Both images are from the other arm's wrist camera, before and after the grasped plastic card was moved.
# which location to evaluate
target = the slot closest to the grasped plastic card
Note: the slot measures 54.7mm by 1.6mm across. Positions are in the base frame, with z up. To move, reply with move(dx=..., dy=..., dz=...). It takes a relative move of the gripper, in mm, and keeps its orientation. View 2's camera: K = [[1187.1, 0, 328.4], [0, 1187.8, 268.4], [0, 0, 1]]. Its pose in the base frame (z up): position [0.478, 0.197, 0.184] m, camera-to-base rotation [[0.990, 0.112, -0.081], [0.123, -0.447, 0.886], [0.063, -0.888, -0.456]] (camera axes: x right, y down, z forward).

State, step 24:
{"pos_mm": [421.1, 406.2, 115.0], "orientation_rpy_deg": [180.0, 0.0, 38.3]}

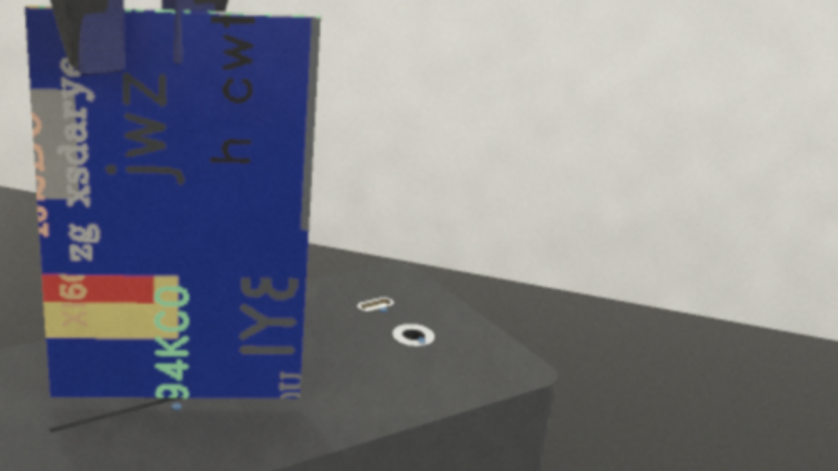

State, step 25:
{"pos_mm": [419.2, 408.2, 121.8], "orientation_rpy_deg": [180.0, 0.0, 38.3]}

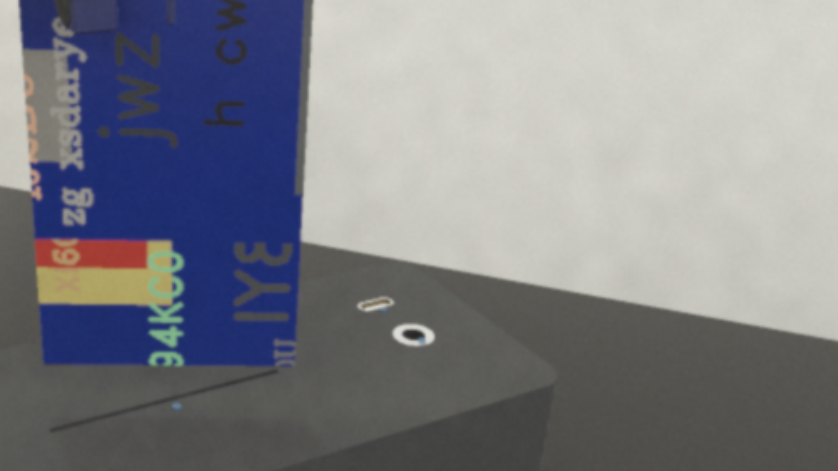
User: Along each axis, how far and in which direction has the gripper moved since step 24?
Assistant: [-1.9, 2.0, 6.8]
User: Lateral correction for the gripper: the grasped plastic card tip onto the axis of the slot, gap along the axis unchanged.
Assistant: move(dx=-0.2, dy=0.3, dz=0.0)
